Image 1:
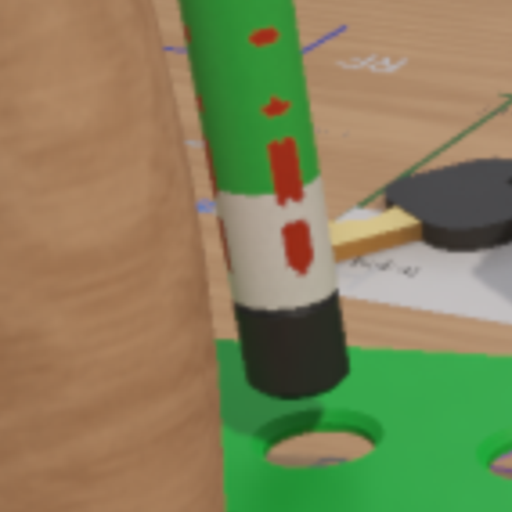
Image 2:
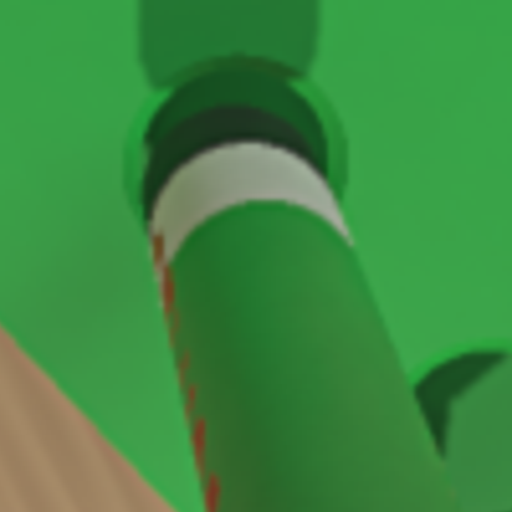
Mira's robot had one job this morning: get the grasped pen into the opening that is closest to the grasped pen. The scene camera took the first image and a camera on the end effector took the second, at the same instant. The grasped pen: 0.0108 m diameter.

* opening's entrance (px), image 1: [317, 437]
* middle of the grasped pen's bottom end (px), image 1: [299, 381]
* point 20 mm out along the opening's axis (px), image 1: [291, 263]
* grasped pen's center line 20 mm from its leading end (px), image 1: [269, 201]
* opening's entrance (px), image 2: [235, 165]
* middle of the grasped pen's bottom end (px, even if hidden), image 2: [230, 188]
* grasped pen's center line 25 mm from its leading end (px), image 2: [267, 309]
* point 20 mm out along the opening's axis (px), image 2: [265, 260]
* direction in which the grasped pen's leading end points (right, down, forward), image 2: [0.00, -0.27, 0.96]
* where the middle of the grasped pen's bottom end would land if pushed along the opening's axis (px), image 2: [221, 159]
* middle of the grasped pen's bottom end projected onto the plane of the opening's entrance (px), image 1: [308, 438]

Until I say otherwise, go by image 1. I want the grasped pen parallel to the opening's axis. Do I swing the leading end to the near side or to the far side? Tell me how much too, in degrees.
1 degree to the far side

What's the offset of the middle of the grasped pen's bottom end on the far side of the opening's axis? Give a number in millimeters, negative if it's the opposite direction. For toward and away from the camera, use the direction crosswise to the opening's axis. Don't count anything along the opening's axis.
0.0
